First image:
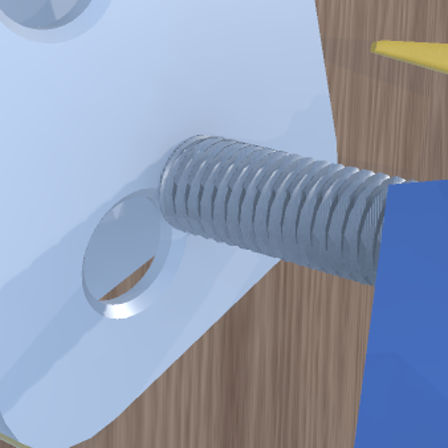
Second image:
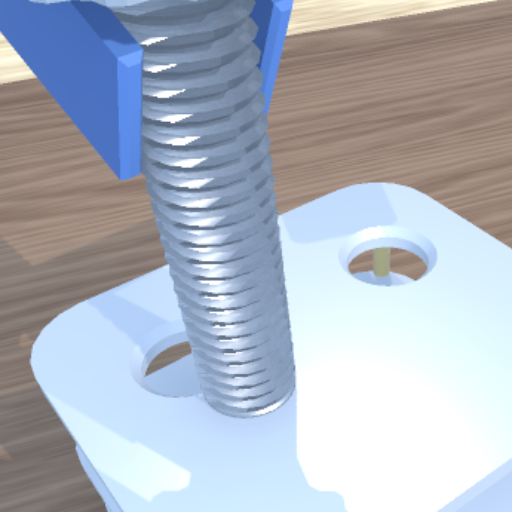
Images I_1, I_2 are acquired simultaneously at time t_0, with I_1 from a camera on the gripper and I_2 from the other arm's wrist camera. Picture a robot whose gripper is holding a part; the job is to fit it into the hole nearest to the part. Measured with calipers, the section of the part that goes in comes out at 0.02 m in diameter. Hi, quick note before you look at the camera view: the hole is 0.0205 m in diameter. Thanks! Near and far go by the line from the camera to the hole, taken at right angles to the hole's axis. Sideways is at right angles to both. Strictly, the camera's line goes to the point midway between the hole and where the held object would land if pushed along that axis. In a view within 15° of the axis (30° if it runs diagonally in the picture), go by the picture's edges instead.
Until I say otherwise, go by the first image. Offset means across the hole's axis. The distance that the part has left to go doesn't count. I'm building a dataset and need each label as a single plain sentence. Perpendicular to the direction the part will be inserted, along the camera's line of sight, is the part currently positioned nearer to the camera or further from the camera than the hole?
It is positioned further from the camera.
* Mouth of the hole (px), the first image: (138, 252)
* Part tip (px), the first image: (193, 181)
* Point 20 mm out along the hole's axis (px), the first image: (219, 278)
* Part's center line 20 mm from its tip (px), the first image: (272, 201)
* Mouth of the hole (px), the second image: (186, 355)
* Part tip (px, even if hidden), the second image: (249, 384)
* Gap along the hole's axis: 0 mm
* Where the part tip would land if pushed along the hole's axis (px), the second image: (250, 385)
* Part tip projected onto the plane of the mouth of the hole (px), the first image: (192, 181)
